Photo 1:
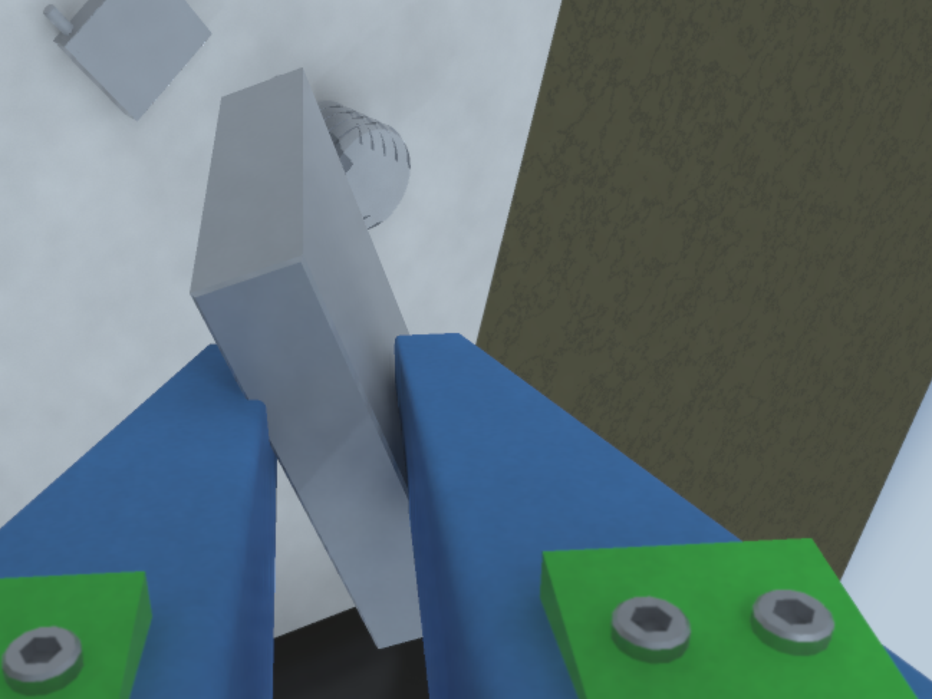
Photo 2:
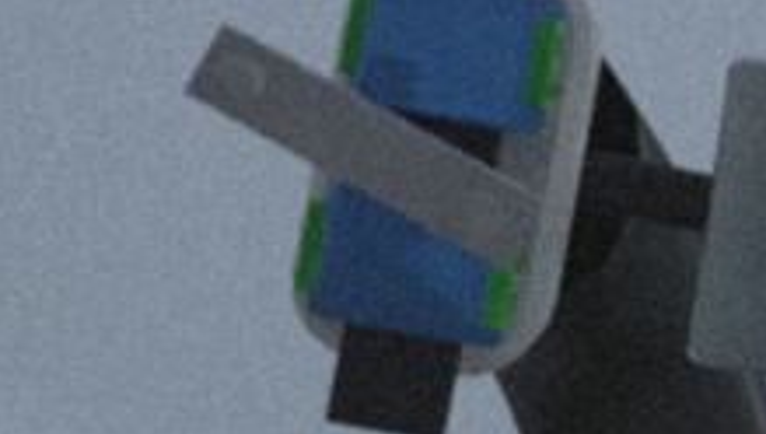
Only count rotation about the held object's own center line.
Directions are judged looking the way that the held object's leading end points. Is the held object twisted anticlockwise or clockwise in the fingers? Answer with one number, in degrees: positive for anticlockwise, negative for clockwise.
+18.3

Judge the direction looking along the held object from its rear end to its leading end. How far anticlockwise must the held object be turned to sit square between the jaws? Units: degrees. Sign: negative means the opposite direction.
-18.3
